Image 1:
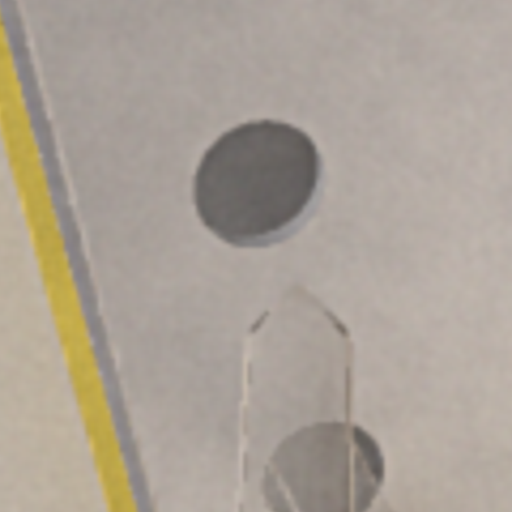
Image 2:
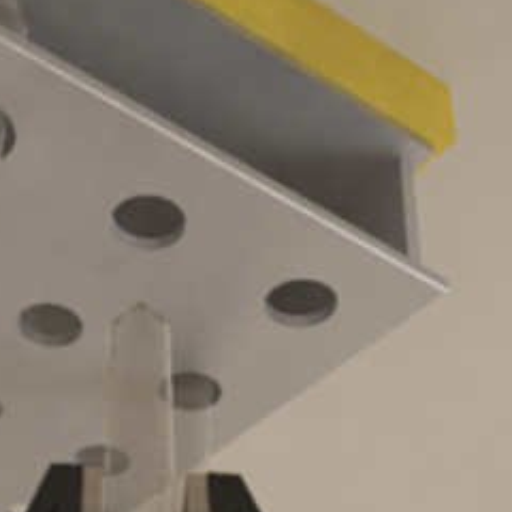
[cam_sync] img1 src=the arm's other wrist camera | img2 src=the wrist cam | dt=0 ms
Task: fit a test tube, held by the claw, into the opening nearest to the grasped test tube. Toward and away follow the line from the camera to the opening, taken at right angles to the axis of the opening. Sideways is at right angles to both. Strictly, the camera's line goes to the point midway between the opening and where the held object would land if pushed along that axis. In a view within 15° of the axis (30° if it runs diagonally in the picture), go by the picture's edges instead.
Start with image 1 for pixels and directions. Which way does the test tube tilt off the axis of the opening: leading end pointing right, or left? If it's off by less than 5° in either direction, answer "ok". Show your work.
Leading end at (298, 294)
20 mm back along its center line: (296, 442)
If it were straight, that would be at (364, 405)
The difference has a component of 77.5 px left
At about 13.16 px/mm, that's 77.5 / 13.16 = 5.9 mm
Its back end leans asin(5.9 / 20) = 17° that way, so its leading end points right
Final answer: right

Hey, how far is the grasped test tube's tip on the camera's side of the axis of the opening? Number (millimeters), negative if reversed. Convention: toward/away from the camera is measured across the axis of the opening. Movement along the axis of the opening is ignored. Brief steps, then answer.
Image 1: leading end at (298, 294), opening at (260, 185)
Image 2: leading end at (139, 306), opening at (147, 223)
Let g be the gap along the axis, d the offset away from image 1's camera, and s the offset to the right in image 1
s ≈ -2.0 mm
In image 1 it looks 9.3 mm out along the axis: 0.44 g + 0.9 d + 0.01 s = 9.3
In image 2 it looks 12.5 mm out along the axis: 0.69 g - 0.17 d + 0.7 s = 12.5
Solving: g = 20.3 mm, d = 0.5 mm
Final answer: -0.5
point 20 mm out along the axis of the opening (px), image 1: (316, 276)
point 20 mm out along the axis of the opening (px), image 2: (138, 315)
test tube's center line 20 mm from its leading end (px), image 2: (139, 382)
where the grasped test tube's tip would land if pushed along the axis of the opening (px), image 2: (148, 214)
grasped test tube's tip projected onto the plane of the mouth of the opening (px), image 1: (244, 201)
